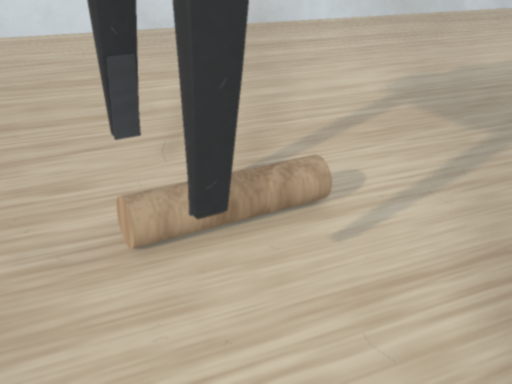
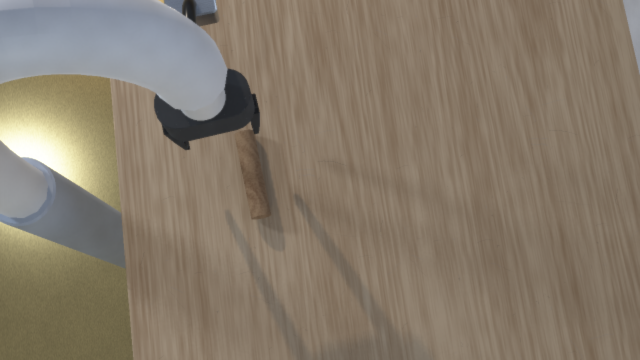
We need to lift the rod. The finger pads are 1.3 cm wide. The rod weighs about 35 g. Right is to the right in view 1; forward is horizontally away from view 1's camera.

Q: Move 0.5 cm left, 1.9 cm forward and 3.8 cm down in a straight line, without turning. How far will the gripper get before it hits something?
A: All the way
